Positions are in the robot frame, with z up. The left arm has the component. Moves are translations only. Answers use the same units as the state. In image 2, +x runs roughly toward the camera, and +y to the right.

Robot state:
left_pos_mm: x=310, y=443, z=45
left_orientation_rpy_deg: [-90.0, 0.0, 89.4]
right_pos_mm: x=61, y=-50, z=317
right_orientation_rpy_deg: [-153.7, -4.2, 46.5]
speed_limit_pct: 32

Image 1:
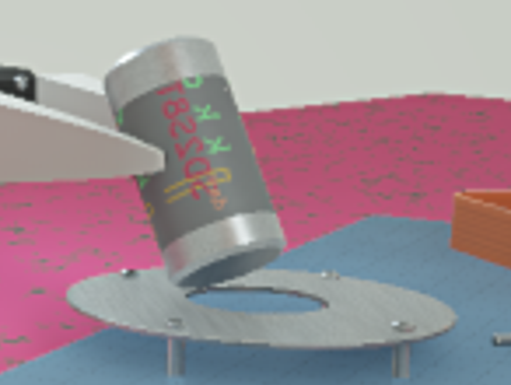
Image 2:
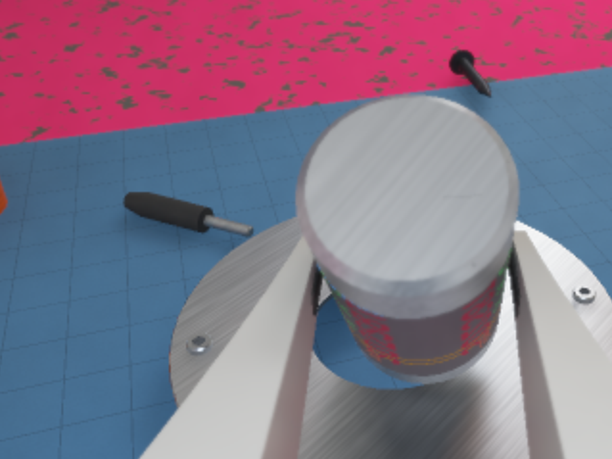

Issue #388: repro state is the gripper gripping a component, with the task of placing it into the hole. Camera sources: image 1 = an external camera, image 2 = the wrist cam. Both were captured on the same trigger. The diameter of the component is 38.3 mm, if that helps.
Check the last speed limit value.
32%
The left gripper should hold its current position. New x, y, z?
x=310, y=443, z=45
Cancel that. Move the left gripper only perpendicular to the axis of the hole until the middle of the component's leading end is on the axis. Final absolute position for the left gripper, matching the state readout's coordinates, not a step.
x=305, y=435, z=45
